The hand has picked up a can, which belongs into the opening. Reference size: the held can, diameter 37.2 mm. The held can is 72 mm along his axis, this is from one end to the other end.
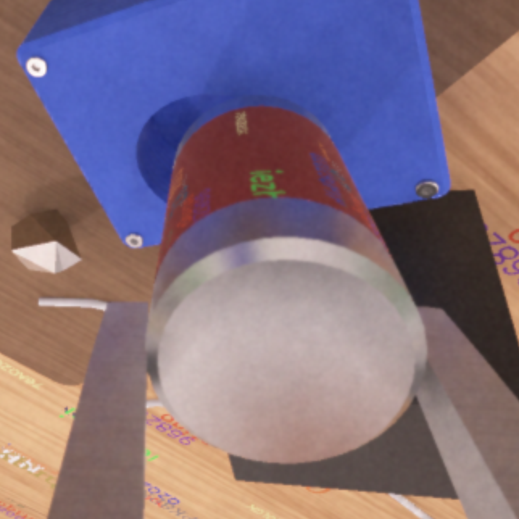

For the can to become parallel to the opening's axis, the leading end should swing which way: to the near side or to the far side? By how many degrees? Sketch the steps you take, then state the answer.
Leading end at (253, 170)
50 mm back along its center line: (269, 281)
If it were straight, that would be at (237, 345)
The difference has a component of 56.9 px to the near side
At about 3.76 px/mm, that's 56.9 / 3.76 = 15.1 mm
Its tail end leans asin(15.1 / 50) = 18° that way, so its leading end points to the far side
Answer: near side, 18 degrees
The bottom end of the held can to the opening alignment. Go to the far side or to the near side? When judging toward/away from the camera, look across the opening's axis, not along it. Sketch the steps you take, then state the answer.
Leading end at (253, 170), opening at (212, 161)
Gap along the axis ≈ 12.2 mm
Pushed straight in, it lands at (256, 140)
Its miss has a component of 26.3 px to the near side
Scale that way ≈ 3.18 px/mm
Offset = 26.3 / 3.18 = 8.3 mm
Answer: far side
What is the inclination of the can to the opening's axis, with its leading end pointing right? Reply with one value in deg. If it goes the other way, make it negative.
-4
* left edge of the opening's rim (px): (136, 151)
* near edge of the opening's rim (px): (220, 94)
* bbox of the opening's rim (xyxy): [136, 94, 292, 218]
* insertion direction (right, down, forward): [0.21, -0.65, 0.73]
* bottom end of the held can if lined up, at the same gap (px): (207, 191)
